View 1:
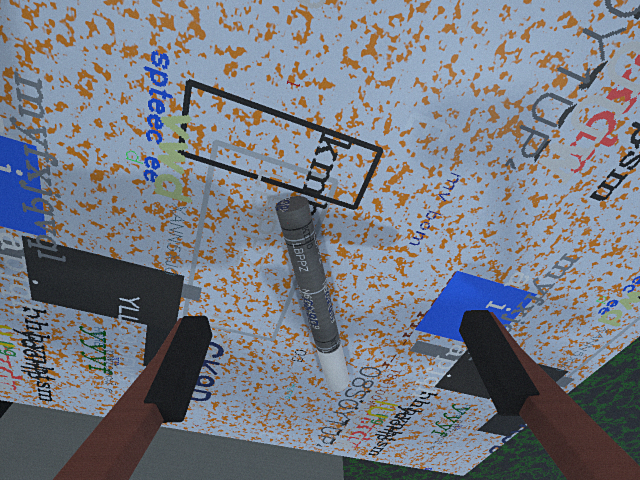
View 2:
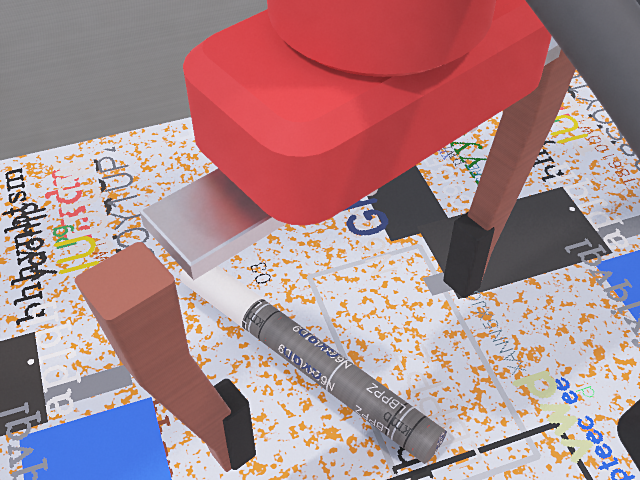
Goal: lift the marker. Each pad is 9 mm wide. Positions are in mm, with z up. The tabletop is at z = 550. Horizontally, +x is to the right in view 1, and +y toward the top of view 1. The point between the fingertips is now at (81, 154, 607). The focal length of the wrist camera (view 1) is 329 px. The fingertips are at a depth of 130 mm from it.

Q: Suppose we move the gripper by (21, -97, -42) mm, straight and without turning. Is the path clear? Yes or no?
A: Yes

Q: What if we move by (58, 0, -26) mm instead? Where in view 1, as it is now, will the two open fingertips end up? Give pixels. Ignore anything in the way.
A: (351, 282) and (565, 277)

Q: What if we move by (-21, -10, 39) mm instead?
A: (113, 444) and (432, 438)
